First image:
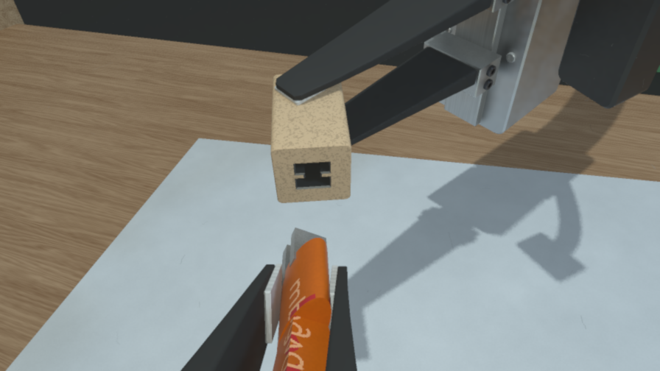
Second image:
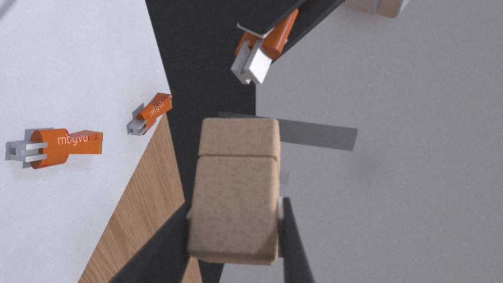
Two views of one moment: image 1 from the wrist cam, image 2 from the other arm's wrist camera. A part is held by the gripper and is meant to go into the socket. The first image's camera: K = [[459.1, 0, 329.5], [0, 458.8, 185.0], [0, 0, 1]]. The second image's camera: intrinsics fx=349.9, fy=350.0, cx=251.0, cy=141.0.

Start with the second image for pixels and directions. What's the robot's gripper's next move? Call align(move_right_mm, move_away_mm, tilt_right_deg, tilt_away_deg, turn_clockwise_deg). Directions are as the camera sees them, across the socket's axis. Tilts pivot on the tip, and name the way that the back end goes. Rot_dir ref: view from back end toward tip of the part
align(1.1, -4.1, -18, 2, -26)
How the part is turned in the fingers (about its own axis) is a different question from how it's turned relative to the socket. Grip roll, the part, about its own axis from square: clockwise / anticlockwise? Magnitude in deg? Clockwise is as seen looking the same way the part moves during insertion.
24° clockwise
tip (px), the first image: (304, 244)
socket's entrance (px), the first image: (312, 175)
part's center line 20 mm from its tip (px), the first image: (303, 288)
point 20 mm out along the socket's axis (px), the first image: (315, 220)
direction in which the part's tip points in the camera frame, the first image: [-0.04, -0.47, 0.88]
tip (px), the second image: (246, 76)
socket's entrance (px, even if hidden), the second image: (244, 133)
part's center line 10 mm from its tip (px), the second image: (254, 58)
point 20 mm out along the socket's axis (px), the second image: (247, 88)
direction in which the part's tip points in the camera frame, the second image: [-0.36, 0.86, -0.35]
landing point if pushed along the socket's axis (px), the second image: (241, 137)
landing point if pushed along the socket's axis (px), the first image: (301, 180)
